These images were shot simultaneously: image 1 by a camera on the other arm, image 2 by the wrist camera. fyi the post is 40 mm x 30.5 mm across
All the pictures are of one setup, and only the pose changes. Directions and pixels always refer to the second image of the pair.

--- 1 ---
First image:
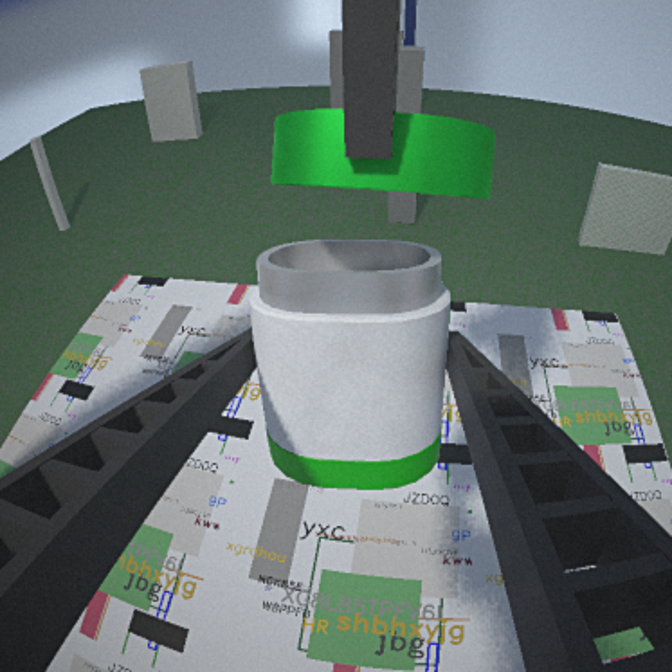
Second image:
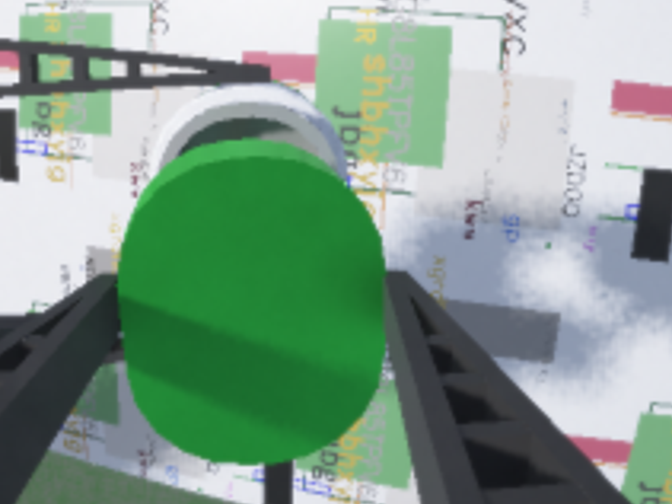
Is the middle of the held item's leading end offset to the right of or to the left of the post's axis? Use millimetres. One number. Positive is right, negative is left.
0
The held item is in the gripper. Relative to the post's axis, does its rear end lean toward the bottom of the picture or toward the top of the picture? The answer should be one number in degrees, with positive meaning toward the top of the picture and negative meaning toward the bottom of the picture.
-3.4
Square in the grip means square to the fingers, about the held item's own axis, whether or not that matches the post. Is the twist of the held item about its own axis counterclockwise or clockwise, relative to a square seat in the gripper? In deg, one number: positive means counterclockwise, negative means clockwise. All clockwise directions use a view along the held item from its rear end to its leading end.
-0.4
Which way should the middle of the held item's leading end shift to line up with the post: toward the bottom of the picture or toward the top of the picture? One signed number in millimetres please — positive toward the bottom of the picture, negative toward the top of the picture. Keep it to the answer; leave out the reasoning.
-7
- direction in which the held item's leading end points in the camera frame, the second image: [-0.15, -0.24, 0.96]

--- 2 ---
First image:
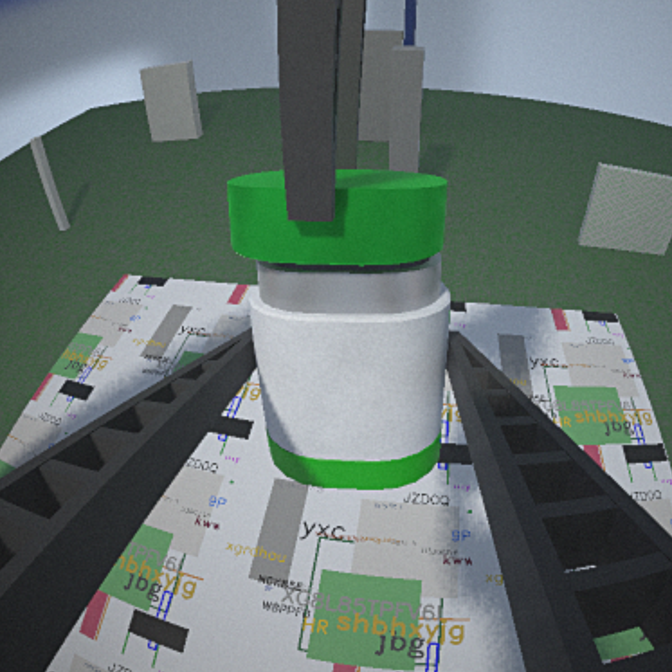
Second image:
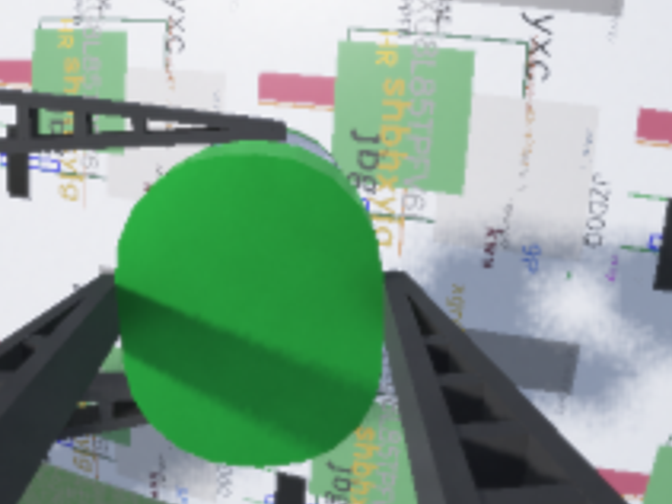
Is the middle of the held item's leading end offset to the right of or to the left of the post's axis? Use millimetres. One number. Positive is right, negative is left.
-1
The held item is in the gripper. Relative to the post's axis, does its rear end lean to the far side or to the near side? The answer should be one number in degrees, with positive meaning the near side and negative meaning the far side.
-1.6
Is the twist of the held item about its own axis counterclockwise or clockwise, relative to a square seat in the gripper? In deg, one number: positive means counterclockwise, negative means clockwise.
0.0
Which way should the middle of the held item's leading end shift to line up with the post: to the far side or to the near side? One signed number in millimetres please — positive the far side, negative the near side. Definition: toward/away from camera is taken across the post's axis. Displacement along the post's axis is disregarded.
2
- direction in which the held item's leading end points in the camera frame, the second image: [0.00, -0.20, 0.98]
